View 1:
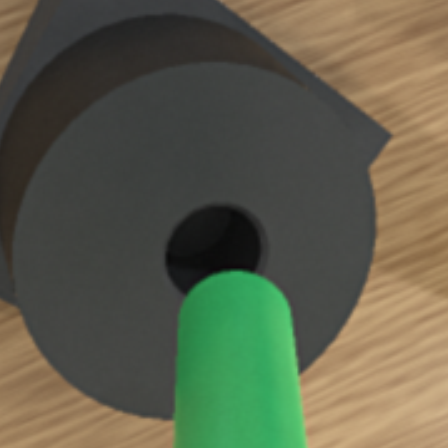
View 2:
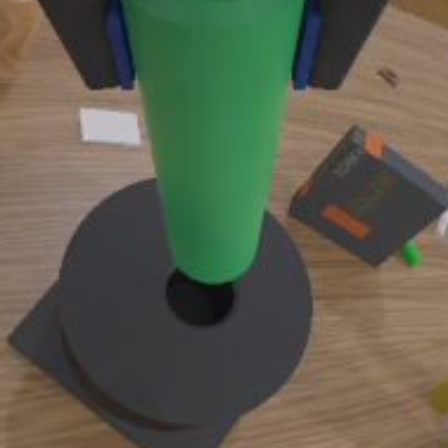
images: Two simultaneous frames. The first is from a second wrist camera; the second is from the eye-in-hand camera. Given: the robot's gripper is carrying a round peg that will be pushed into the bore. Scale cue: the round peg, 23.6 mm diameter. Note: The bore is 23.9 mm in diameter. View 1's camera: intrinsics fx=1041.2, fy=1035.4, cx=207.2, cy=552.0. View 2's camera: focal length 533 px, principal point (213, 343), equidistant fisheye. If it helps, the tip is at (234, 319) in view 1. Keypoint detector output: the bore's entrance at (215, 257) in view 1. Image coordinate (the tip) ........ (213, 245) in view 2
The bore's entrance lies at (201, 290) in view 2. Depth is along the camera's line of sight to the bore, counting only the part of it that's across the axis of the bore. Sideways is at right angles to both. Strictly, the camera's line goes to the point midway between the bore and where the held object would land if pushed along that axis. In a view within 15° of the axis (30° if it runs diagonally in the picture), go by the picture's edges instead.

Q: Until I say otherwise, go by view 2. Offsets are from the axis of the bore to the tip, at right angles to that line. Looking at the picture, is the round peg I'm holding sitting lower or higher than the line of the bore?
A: higher

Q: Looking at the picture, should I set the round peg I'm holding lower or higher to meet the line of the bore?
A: lower

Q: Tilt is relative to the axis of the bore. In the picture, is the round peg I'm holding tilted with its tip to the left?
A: No

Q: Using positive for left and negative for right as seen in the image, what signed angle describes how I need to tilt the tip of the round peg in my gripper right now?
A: 15°
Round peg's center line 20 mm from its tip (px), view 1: (236, 367)
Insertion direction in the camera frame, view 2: [-0.26, 0.21, 0.94]
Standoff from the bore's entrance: 34.6 mm
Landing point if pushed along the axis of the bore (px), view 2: (186, 284)
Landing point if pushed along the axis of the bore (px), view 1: (194, 252)

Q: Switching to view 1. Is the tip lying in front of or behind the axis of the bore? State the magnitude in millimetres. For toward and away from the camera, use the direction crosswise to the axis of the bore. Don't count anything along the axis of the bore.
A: In front, 4.2 mm
